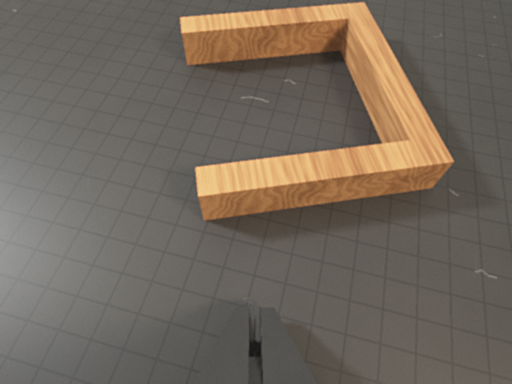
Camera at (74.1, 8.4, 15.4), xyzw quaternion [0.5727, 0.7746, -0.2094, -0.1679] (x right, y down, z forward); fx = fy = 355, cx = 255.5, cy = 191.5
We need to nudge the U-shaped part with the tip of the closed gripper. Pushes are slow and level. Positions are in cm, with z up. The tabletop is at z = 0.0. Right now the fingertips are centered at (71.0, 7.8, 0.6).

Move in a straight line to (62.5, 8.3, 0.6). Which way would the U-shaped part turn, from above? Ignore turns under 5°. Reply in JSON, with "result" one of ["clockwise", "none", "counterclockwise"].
{"result": "none"}
